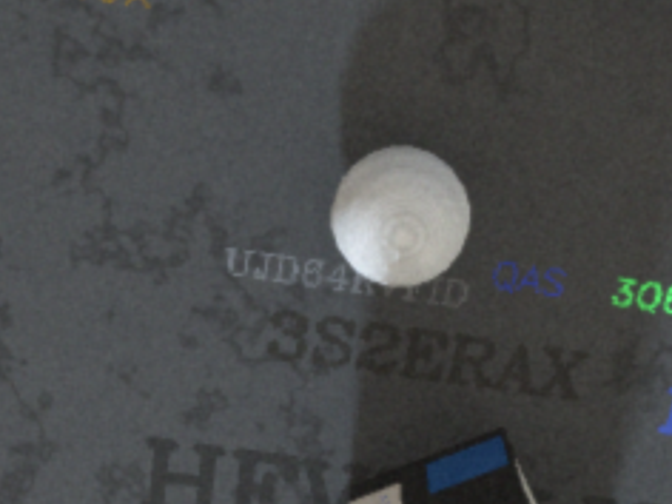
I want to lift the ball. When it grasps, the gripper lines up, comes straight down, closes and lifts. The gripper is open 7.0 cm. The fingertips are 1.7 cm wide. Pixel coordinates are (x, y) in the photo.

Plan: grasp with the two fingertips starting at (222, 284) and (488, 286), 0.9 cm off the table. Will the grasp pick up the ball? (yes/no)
no
